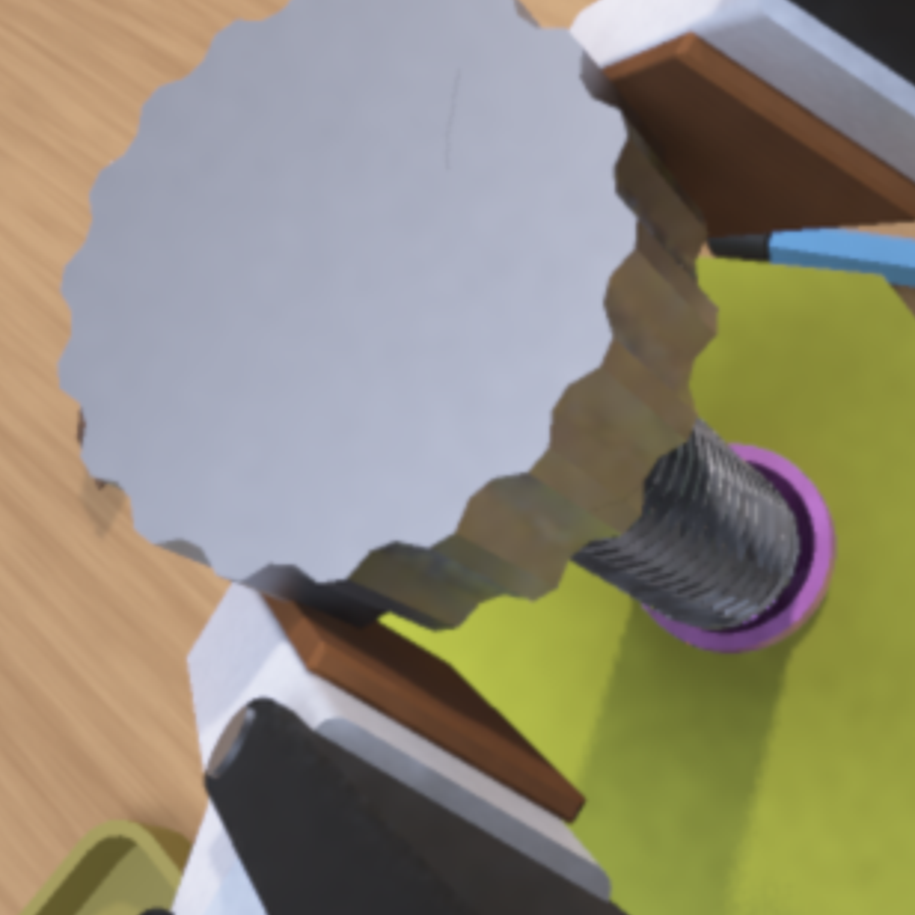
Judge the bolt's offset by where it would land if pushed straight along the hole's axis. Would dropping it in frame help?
No
